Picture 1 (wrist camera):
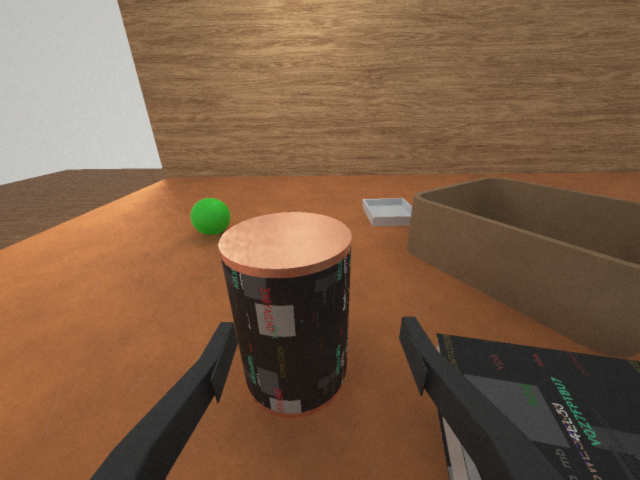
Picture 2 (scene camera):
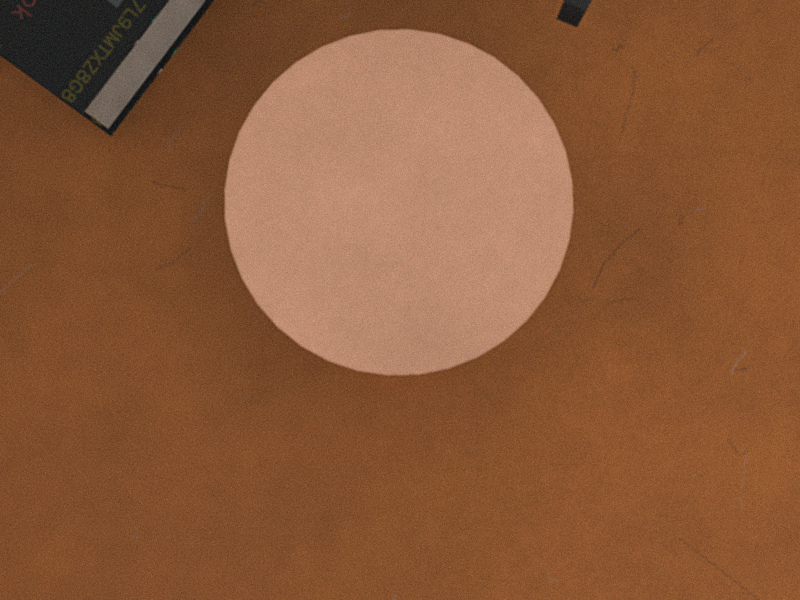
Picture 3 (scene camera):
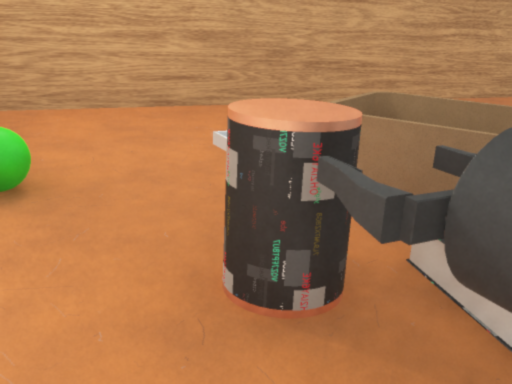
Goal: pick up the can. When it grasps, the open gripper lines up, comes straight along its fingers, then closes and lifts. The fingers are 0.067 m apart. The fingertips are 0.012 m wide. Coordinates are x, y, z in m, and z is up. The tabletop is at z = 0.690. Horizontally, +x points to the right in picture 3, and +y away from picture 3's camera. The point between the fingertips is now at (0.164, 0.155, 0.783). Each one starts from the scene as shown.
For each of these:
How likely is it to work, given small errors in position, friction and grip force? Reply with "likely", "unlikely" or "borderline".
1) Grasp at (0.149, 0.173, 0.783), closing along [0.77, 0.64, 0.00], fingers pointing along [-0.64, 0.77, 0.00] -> unlikely
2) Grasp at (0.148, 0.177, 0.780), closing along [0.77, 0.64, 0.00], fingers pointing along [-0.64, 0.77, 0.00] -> unlikely
